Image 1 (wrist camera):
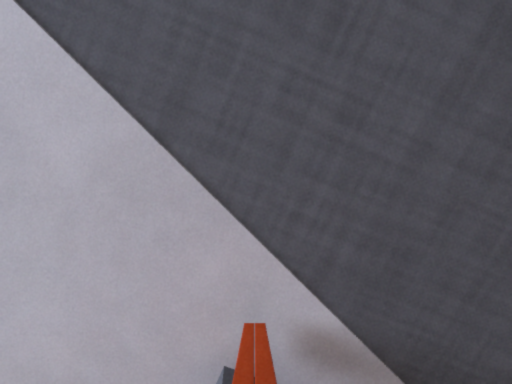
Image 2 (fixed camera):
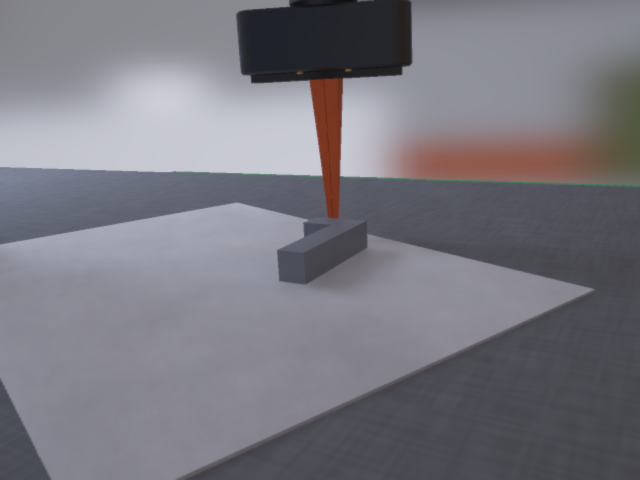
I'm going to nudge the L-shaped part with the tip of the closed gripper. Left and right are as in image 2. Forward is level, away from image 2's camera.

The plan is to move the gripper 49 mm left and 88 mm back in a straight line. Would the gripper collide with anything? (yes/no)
yes
